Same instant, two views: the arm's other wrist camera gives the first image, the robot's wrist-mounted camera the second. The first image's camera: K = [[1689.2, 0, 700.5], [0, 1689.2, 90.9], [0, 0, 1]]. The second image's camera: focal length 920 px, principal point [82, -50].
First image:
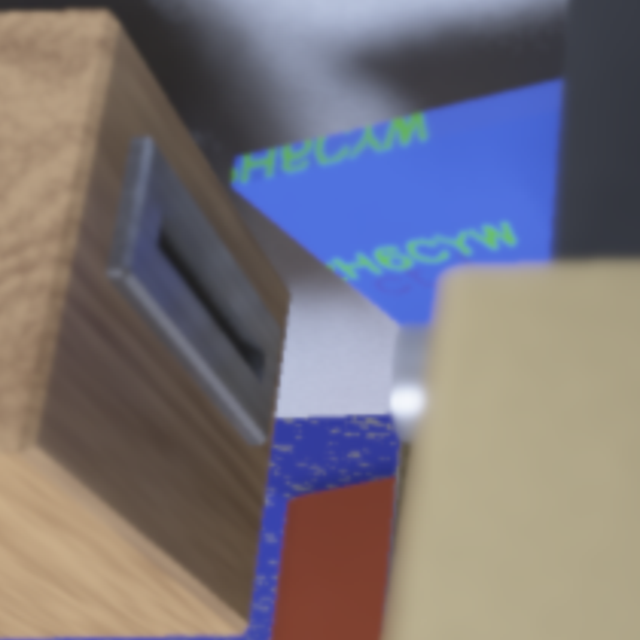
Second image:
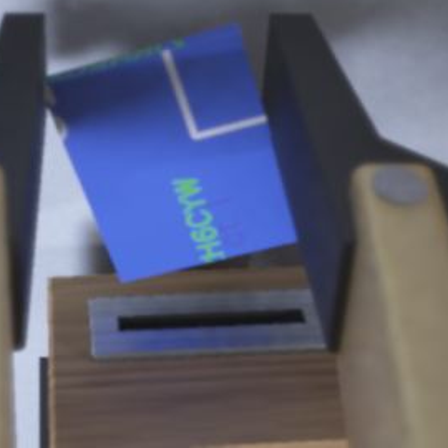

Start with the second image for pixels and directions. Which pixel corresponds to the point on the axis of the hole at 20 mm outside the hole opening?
[220, 200]
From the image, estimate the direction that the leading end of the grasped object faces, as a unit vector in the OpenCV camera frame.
[0.32, 0.86, 0.40]
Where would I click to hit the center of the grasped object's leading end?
[210, 256]
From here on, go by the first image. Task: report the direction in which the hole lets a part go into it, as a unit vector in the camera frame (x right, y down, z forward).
[-1.00, 0.02, 0.04]
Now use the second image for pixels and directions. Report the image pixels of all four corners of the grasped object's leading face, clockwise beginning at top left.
[122, 271], [300, 228], [303, 240], [122, 283]
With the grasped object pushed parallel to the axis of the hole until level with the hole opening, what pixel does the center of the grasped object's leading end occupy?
[207, 298]
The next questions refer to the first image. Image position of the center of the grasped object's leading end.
[330, 255]
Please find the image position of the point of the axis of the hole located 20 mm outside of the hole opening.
[508, 299]
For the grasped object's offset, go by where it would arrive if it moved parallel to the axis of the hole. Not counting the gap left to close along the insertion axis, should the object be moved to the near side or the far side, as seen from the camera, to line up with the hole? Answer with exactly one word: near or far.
near
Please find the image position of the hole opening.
[216, 305]
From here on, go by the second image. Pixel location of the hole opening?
[211, 319]
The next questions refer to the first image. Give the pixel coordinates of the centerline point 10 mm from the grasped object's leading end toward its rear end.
[460, 227]
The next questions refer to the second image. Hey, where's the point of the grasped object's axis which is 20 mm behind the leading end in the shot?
[166, 135]
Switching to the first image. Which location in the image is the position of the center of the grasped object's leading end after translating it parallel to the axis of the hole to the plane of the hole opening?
[224, 258]
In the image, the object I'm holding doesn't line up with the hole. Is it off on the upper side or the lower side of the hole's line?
upper
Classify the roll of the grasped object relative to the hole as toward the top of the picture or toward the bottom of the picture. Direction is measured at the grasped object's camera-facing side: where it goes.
up
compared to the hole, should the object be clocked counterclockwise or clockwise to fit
counterclockwise
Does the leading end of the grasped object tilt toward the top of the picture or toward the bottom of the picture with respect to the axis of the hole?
down
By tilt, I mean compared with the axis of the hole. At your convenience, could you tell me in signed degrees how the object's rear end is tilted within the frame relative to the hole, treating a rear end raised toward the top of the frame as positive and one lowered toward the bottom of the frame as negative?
+10°
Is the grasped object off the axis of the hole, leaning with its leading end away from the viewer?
yes
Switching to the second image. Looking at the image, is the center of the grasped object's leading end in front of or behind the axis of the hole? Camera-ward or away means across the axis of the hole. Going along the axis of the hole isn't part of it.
behind
